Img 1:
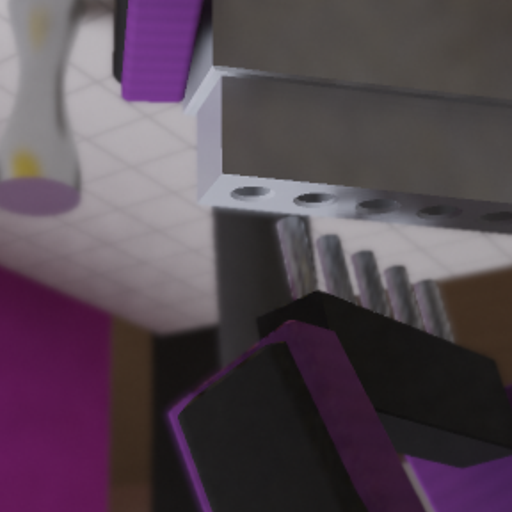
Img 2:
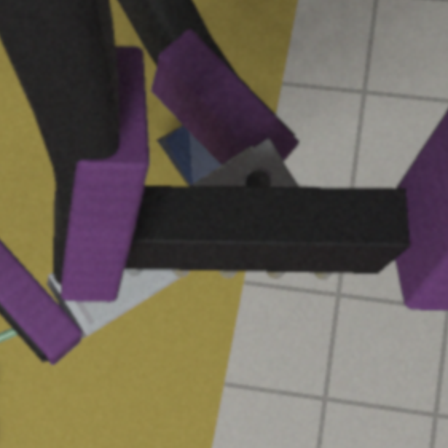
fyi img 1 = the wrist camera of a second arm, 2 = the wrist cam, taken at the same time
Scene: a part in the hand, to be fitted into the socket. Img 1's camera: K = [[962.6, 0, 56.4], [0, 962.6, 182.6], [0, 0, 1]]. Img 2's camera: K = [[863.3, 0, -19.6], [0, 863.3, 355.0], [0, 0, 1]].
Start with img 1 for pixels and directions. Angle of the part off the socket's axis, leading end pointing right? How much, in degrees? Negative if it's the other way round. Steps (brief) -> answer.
Leading end at [362, 255]
20 mm back along its center line: [401, 401]
If it were straight, that would be at [371, 408]
The difference has a component of 30.0 px right
At about 8.56 px/mm, that's 30.0 / 8.56 = 3.5 mm
Its rear end leans asin(3.5 / 20) = 10° that way, so its leading end points left
Final answer: -10
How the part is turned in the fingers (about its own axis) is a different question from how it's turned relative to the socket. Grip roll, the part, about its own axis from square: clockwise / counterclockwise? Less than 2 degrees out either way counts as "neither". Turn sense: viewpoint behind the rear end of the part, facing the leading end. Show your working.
Across its leading end, its midline runs from [352, 259] to [372, 250]
Square in the fingers, that would run from [352, 259] to [372, 250]
So it's rolled about 0°
Final answer: neither
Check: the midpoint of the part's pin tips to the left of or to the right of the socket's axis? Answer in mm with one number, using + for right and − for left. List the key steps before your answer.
Leading end at [362, 255], socket at [377, 206]
Gap along the axis ≈ 3.1 mm
Pushed straight in, it lands at [360, 232]
Its miss has a component of 18.4 px left
Scale that way ≈ 8.18 px/mm
Offset = 18.4 / 8.18 = 2.2 mm
Final answer: -2.2
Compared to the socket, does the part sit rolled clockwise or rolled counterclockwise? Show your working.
Across its leading end, its midline runs from [352, 259] to [372, 250]
Matched to the socket, that would run from [357, 260] to [366, 249]
So it's rolled about 34° clockwise
Final answer: clockwise
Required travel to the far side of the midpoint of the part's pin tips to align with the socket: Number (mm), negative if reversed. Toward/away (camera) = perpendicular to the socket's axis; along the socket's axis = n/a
-10.1
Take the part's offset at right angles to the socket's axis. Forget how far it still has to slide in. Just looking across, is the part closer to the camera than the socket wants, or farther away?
farther away
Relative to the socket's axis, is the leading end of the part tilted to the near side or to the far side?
far side
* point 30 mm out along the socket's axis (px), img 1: [394, 458]
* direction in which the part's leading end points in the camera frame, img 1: [-0.07, -0.85, 0.51]
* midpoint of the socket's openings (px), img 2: [181, 230]
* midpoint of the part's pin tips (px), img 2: [227, 269]
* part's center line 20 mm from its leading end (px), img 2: [255, 226]
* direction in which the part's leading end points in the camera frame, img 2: [0.07, 0.23, 0.97]
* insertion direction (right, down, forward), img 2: [0.06, 0.01, 1.00]
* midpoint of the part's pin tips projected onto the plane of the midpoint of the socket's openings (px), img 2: [223, 271]
